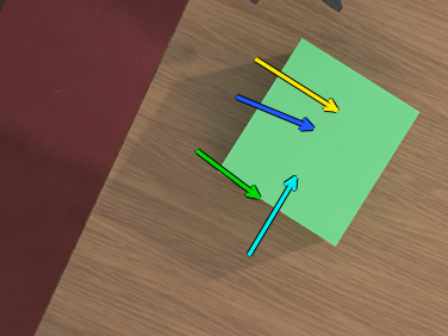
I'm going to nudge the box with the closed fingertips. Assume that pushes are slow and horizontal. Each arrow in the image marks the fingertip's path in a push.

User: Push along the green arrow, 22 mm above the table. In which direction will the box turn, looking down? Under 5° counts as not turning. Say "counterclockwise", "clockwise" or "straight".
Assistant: counterclockwise
